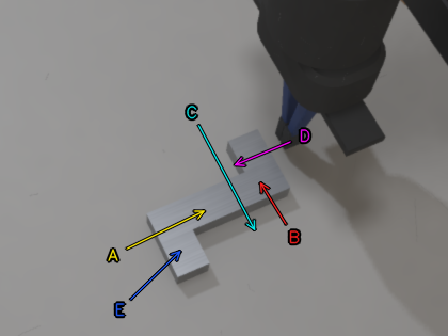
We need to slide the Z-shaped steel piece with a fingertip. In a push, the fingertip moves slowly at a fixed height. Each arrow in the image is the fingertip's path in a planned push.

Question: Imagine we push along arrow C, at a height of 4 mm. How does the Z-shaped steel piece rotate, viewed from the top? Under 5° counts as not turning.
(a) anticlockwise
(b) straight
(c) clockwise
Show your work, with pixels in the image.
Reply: The push goes from [198, 125] to [254, 229].
In the image, it goes mostly down.
The center of mass is at [218, 204].
The push's line passes right of the center of mass.
Pushing down, right of the center of mass, turns it clockwise.
Answer: c
